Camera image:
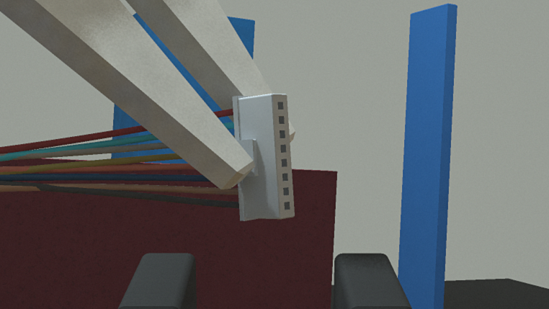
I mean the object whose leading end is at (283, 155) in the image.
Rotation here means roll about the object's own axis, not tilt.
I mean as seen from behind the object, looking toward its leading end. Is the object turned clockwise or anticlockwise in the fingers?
anticlockwise
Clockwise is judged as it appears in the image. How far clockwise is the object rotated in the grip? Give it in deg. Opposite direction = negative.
22
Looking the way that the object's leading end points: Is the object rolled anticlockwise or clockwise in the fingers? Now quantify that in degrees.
anticlockwise, 22°
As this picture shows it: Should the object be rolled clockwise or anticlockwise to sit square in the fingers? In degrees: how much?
anticlockwise, 22°
